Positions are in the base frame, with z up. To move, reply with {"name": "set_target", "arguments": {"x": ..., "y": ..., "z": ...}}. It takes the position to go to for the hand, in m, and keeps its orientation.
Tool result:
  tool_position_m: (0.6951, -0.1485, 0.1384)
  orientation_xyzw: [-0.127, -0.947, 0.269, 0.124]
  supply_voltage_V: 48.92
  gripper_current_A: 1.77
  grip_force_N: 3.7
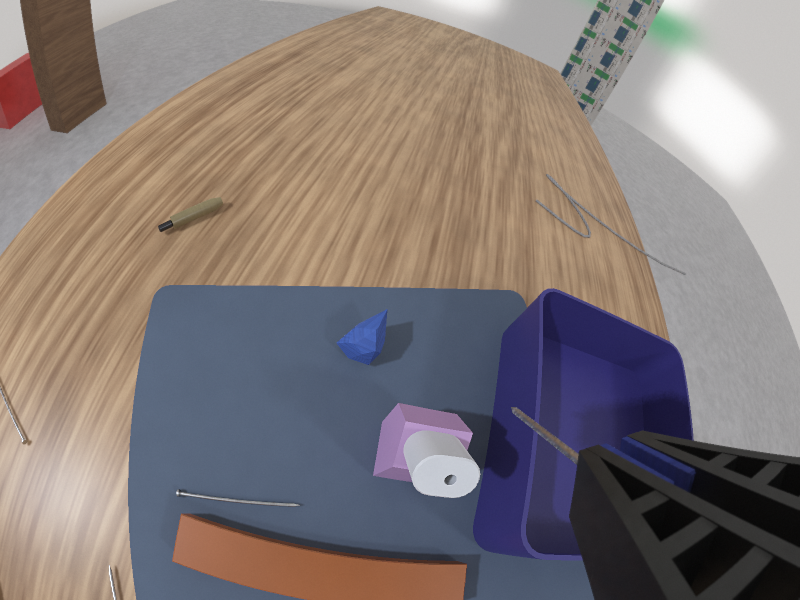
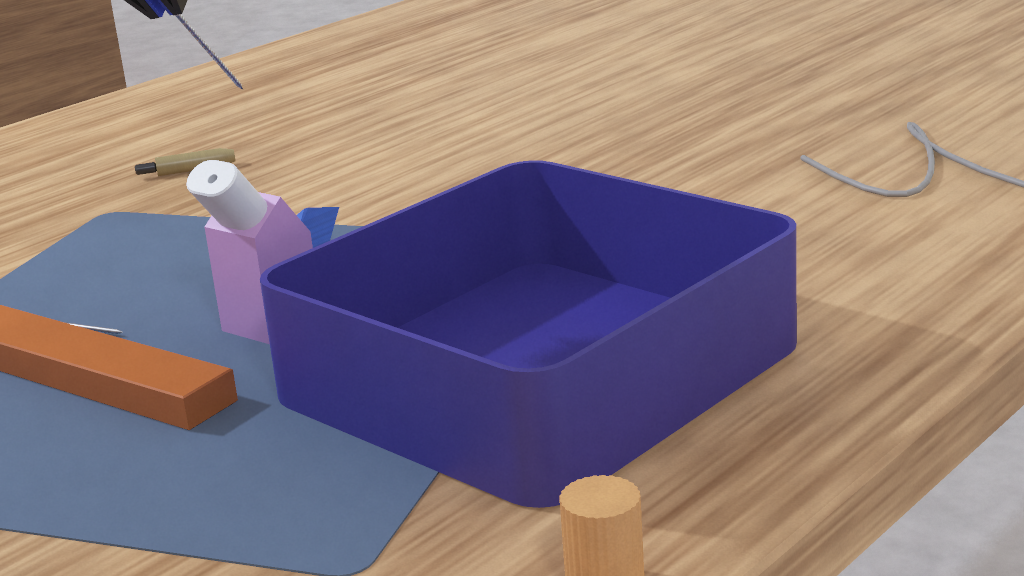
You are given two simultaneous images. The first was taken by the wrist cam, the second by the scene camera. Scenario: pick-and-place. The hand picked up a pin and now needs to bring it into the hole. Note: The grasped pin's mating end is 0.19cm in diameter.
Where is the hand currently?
(0.6951, -0.1485, 0.1384)
